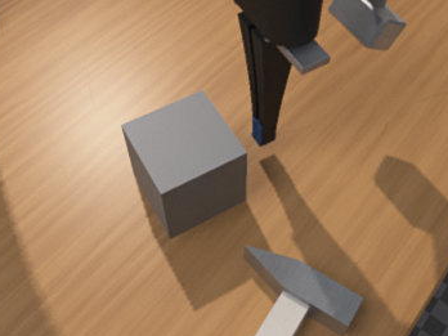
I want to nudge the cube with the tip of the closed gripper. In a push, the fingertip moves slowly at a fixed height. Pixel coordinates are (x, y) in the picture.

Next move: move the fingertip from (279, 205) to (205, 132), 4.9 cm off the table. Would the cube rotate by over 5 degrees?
Yes
